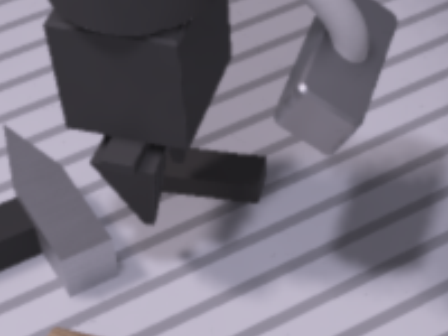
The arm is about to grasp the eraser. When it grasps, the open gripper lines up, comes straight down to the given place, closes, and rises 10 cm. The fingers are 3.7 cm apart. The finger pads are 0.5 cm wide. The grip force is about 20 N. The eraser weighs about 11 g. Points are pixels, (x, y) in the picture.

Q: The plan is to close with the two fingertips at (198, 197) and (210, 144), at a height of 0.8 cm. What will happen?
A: It's held firmly, and lifts cleanly.
